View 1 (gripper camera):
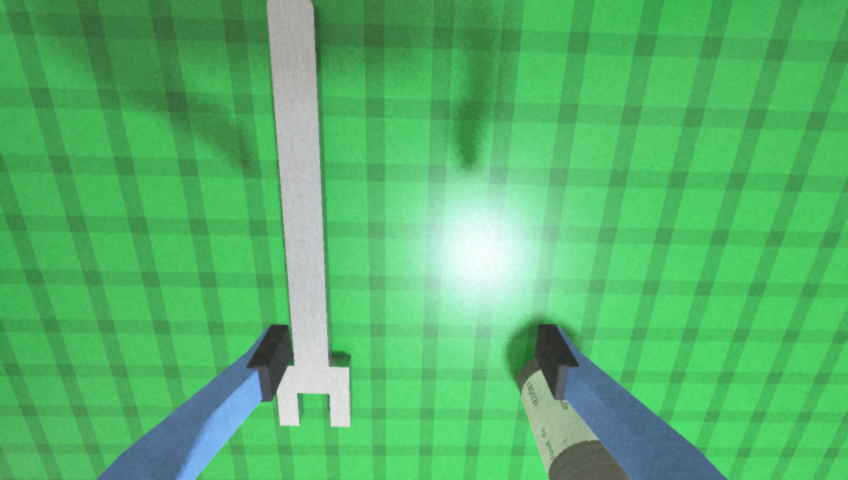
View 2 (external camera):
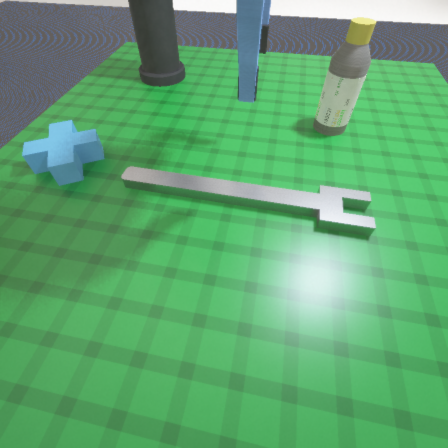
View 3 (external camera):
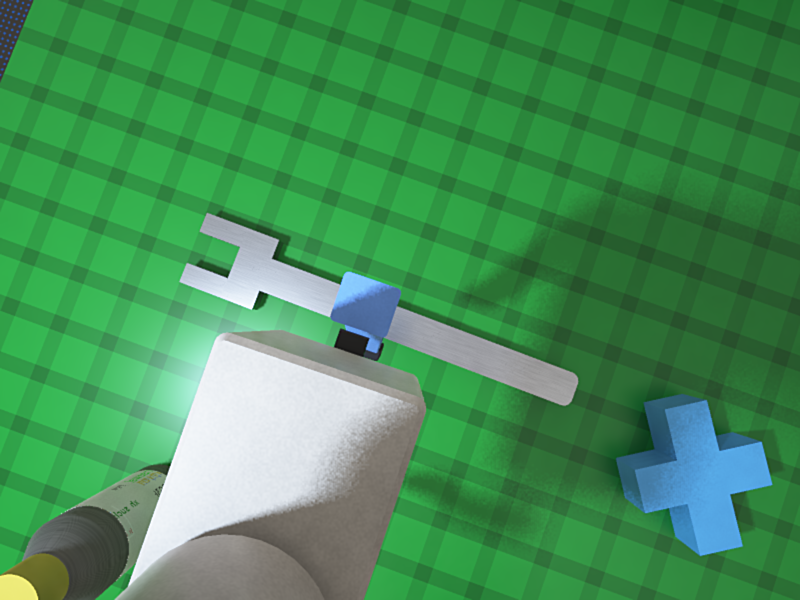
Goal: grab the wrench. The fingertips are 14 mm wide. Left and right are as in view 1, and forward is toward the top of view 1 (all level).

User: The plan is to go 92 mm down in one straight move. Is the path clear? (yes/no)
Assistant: yes
